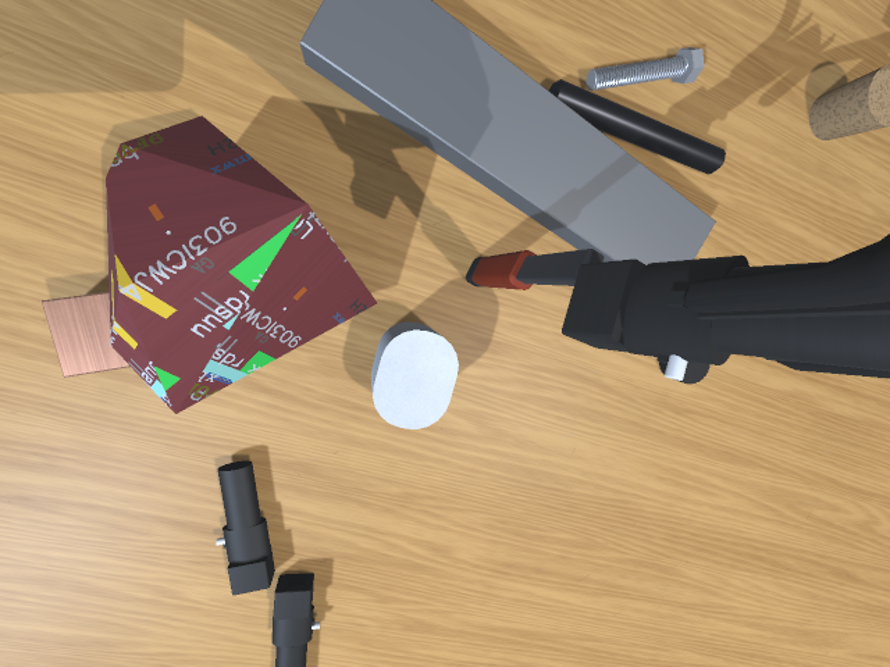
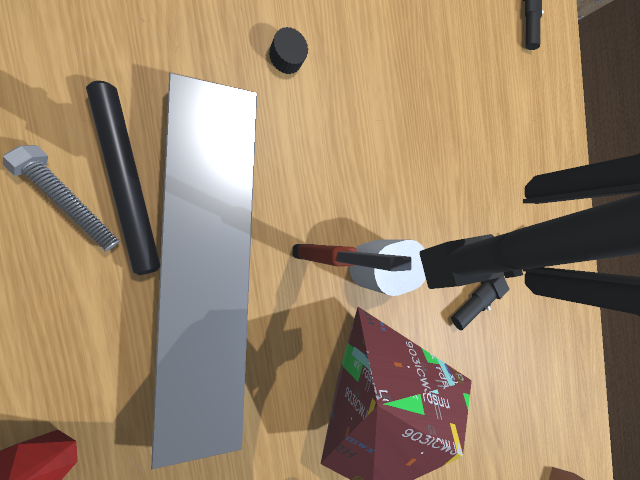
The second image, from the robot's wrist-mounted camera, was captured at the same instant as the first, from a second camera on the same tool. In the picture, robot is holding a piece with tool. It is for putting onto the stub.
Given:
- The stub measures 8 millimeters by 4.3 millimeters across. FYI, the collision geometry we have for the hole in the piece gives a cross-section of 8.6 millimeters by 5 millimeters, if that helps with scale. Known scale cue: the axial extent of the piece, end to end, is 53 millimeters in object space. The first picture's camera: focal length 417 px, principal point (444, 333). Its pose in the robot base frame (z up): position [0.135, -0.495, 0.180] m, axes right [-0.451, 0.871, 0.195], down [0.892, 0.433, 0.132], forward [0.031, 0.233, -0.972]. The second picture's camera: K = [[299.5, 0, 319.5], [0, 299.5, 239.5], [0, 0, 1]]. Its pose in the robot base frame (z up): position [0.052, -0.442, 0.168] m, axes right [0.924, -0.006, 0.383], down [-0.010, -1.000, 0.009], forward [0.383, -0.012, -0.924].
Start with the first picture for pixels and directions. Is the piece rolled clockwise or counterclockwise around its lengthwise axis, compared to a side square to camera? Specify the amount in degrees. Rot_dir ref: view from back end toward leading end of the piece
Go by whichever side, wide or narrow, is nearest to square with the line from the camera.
clockwise, 18°
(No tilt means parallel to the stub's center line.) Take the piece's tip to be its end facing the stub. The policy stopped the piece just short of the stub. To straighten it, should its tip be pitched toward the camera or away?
Its tip should be pitched away from the camera.
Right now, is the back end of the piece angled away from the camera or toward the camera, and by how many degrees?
Away from the camera, 16 degrees
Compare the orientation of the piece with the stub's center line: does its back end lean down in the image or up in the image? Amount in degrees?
up, 3°
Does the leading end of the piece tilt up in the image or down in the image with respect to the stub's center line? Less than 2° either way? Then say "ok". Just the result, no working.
down
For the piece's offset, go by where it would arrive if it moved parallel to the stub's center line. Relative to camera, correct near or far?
Far
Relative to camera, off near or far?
Near
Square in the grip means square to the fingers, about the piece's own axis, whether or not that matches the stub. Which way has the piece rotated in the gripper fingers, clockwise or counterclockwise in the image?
Counterclockwise
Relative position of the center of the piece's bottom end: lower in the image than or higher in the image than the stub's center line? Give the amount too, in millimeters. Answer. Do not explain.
lower, 8.4 mm
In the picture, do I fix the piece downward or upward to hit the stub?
Fix it upward in the picture.
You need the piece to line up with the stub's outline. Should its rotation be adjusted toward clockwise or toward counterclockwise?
It should be adjusted toward clockwise.
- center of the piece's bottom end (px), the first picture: (588, 307)
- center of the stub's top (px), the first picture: (589, 267)
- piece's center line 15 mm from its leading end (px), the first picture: (654, 308)
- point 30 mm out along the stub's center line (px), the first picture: (692, 263)
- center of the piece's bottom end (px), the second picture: (445, 265)
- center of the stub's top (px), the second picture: (401, 263)
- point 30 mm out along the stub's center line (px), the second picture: (490, 275)
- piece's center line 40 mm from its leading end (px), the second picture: (592, 234)
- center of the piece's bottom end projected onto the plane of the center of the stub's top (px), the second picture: (425, 263)
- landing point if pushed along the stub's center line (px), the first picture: (569, 304)
